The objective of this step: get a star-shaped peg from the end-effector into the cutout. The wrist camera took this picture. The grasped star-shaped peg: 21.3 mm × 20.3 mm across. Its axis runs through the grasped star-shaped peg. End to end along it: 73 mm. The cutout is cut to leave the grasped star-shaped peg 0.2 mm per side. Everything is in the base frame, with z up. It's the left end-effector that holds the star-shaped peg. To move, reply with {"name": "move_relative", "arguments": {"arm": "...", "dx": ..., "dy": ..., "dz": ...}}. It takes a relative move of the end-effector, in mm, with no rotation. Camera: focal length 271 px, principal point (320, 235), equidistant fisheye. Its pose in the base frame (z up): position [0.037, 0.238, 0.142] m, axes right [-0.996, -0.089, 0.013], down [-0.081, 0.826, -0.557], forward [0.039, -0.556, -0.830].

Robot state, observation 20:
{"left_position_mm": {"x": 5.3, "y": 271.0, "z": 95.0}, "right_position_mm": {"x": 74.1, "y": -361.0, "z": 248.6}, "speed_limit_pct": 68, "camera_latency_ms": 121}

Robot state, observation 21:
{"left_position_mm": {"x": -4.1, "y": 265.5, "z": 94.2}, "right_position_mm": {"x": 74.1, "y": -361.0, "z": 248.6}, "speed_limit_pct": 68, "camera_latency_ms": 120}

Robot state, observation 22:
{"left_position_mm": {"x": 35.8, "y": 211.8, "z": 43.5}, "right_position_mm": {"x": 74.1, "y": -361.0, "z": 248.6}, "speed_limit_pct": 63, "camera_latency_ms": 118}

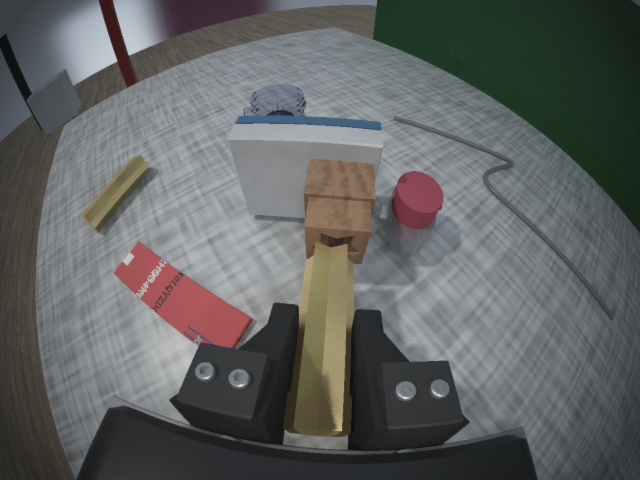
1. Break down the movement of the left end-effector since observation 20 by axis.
{"x": 30.5, "y": -59.2, "z": -51.5}
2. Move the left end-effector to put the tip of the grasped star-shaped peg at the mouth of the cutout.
{"name": "move_relative", "arguments": {"arm": "left", "dx": -2.1, "dy": -4.3, "dz": -0.2}}
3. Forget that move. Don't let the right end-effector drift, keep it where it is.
{"name": "move_relative", "arguments": {"arm": "right", "dx": 0.0, "dy": 0.0, "dz": 0.0}}
